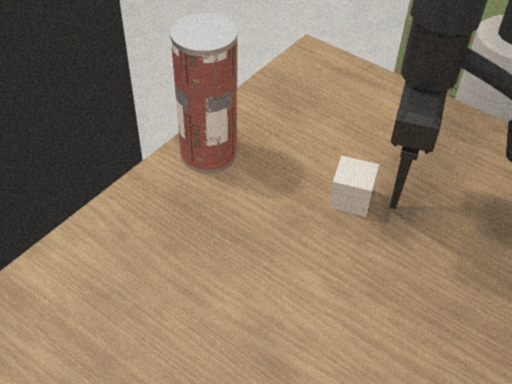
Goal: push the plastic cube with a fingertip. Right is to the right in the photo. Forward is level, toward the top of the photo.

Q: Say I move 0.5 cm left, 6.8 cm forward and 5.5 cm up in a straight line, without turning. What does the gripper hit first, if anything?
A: Nothing
